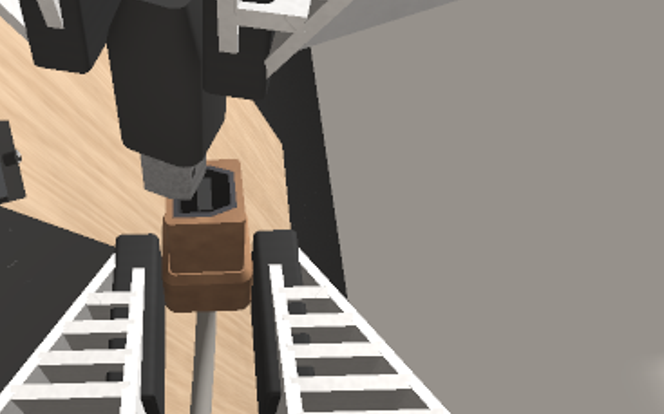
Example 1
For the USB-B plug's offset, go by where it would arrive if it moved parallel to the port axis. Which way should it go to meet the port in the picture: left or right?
Right

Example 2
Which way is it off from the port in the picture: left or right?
Left

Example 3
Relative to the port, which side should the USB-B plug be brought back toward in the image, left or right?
Right

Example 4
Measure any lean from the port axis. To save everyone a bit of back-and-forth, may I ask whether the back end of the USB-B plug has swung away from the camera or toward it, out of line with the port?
Toward

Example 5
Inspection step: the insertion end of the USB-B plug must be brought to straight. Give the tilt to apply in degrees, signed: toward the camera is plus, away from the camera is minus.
5°

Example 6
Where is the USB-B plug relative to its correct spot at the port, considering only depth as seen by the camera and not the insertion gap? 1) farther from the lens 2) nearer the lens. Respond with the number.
1

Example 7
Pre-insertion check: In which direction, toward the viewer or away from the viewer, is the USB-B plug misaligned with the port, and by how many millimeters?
Away from the viewer, 2.2 mm

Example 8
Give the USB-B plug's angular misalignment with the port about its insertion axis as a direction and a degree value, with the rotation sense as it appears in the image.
clockwise 26 deg
